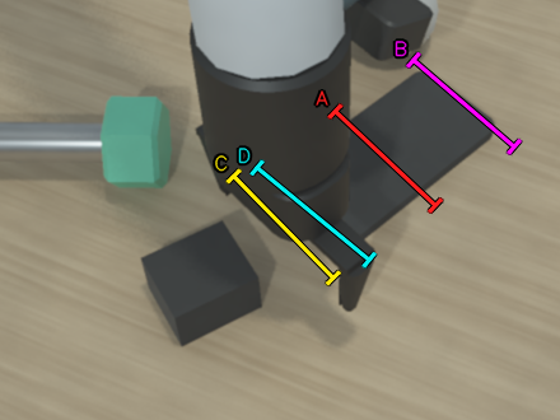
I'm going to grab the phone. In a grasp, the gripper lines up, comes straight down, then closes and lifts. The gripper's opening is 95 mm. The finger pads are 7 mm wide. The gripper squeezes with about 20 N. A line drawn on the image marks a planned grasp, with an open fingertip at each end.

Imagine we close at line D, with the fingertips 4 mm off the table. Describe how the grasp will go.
It's held firmly, and lifts cleanly.
